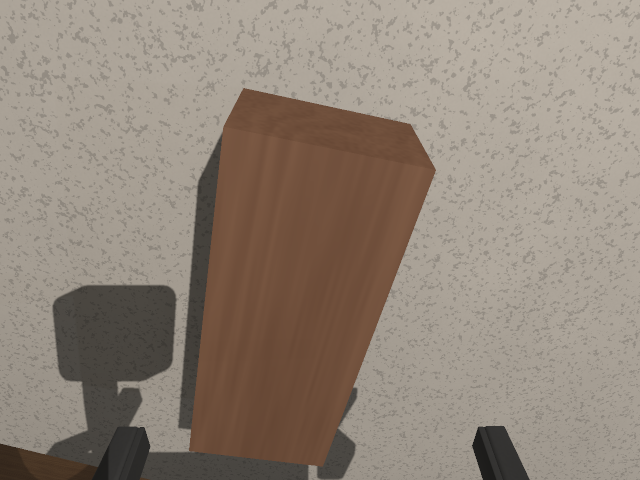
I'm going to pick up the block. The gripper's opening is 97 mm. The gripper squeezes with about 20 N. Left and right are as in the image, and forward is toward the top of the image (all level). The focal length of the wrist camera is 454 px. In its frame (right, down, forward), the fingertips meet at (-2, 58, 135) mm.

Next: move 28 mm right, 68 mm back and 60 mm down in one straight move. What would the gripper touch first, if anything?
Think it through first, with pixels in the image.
Path of the gripper's tip: (312, 435) to (371, 410)
Height above the table: 77 mm to 18 mm
After 59 mm, a finger hits the block at (235, 424).
Answer: The block

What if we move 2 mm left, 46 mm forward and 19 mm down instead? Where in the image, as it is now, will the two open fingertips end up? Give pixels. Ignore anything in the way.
(127, 273) and (475, 274)

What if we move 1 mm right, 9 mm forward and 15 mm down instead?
(161, 375) and (468, 375)
